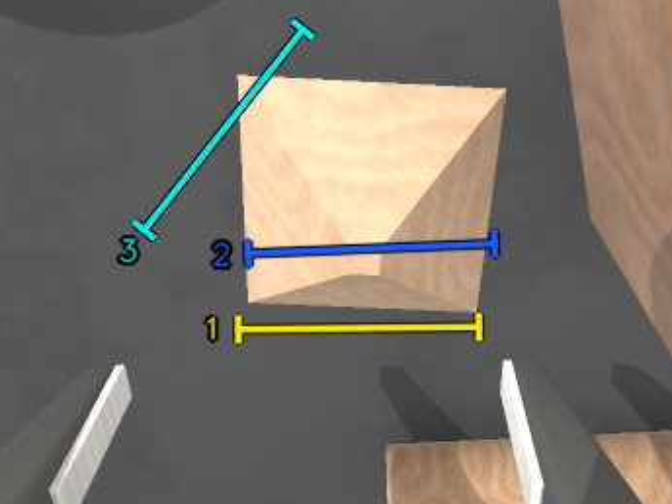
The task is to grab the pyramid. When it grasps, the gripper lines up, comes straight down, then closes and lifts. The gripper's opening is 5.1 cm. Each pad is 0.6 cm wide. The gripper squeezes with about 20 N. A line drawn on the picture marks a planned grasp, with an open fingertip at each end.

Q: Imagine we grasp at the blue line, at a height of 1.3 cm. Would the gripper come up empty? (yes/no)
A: yes
